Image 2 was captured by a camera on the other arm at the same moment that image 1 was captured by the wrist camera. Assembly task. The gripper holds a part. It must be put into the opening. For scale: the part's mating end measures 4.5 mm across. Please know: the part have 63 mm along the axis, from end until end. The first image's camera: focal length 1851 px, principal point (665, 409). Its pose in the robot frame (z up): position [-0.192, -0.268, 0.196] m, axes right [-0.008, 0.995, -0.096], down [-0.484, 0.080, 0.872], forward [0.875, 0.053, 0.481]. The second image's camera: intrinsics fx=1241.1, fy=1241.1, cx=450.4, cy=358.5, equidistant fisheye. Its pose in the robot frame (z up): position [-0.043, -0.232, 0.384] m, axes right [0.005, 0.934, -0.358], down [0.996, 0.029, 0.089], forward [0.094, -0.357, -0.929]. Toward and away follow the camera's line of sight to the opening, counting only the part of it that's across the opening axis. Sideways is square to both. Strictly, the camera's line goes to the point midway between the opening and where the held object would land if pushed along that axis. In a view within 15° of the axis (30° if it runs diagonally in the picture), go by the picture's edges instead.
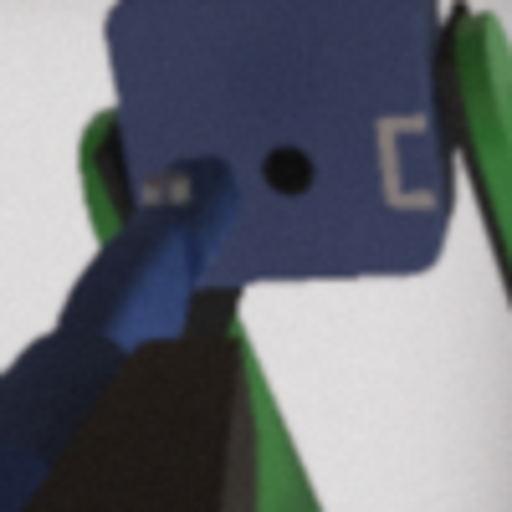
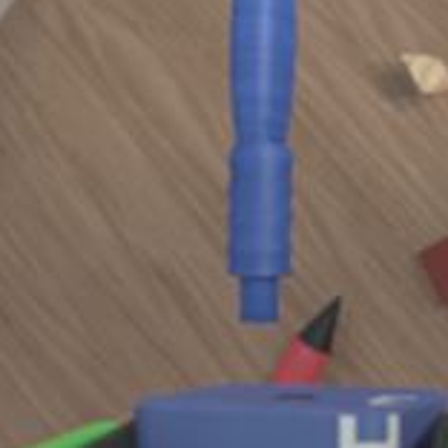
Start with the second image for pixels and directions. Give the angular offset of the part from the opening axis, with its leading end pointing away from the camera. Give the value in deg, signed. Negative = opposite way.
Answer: 0
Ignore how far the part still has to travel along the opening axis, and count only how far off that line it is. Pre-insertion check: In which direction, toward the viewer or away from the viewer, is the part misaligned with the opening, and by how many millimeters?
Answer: Away from the viewer, 4.2 mm
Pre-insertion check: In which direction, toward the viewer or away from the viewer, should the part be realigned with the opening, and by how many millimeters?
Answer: Toward the viewer, 4.2 mm
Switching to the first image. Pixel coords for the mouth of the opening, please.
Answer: (288, 171)
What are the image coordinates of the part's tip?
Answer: (211, 177)
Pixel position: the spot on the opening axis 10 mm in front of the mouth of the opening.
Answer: (270, 207)
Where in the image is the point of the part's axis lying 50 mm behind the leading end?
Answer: (55, 427)
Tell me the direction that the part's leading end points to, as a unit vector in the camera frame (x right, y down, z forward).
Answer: [-0.01, -0.45, 0.90]
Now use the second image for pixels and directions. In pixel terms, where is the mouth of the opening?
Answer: (296, 397)
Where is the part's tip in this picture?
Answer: (258, 323)
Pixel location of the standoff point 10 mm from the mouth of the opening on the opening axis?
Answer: (296, 305)
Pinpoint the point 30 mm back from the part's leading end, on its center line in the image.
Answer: (263, 59)
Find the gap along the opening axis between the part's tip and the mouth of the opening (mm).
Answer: 8.0 mm
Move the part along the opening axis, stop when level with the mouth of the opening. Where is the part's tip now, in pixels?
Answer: (258, 393)
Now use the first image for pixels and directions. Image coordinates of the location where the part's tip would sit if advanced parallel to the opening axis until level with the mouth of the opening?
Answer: (228, 149)
